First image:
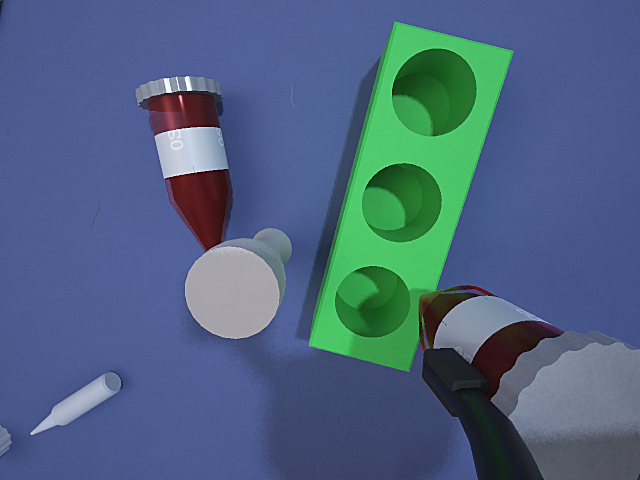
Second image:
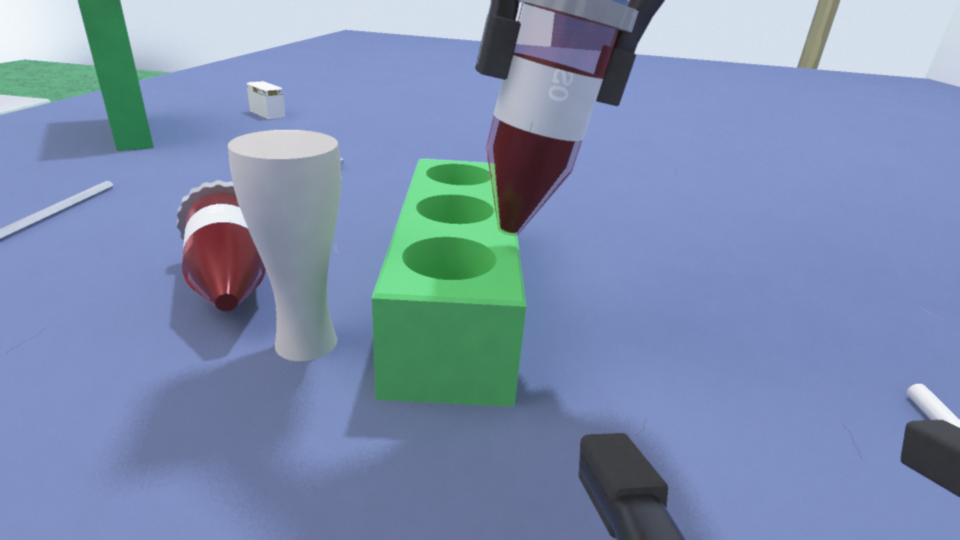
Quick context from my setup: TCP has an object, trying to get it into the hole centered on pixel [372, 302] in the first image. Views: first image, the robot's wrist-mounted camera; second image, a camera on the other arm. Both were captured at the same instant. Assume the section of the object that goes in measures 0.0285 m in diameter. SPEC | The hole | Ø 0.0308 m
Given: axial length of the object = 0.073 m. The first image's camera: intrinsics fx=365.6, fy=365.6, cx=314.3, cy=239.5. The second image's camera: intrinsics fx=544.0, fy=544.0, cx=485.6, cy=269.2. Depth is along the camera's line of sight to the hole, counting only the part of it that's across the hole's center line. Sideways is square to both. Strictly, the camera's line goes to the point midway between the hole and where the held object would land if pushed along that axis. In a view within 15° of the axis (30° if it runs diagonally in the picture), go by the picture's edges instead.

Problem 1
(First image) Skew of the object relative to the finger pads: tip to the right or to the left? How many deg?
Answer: 0°
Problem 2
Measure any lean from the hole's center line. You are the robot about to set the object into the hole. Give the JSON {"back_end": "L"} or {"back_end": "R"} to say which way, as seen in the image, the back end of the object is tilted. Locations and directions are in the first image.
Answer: {"back_end": "R"}
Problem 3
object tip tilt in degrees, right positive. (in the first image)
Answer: -9
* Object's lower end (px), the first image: (427, 301)
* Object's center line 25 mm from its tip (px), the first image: (460, 327)
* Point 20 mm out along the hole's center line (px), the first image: (377, 321)
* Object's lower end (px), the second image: (508, 231)
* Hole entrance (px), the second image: (449, 256)
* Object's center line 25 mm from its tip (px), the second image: (528, 160)
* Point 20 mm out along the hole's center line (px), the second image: (451, 199)
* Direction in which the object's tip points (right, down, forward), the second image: [-0.24, 0.87, 0.42]
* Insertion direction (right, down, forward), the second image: [-0.07, 0.88, 0.48]
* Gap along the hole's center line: 6.6 mm
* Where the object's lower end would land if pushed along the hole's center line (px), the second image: (506, 249)
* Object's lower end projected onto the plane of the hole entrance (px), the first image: (423, 295)
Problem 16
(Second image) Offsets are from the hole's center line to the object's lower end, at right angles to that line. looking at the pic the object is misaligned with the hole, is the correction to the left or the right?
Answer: to the left
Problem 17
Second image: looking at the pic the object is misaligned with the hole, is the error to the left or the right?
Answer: to the right
